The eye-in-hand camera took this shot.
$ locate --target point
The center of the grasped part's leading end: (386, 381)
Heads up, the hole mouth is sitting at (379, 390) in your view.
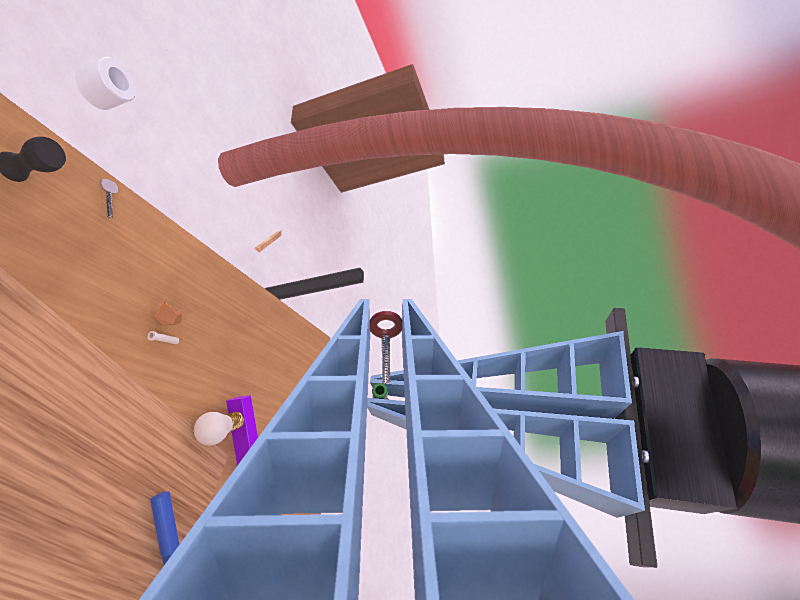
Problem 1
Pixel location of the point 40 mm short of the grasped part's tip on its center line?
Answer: (386, 314)
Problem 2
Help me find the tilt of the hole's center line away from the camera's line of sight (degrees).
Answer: 19.4°
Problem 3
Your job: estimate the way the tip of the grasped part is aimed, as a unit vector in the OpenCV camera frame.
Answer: [-0.02, 0.76, 0.65]
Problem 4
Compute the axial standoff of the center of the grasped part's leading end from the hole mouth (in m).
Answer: 0.025 m
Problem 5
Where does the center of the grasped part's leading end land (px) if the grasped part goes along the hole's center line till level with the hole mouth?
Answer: (385, 398)
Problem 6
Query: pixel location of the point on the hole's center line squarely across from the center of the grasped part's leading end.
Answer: (379, 371)
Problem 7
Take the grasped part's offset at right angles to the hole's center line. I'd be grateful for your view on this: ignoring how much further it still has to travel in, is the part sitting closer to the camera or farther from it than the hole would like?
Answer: closer
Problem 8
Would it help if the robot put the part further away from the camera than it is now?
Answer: Yes
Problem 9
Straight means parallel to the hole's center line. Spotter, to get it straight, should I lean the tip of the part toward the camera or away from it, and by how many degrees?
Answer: Away from the camera, 18.5°
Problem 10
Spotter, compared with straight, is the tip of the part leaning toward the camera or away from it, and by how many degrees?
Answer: Toward the camera, 18.5°
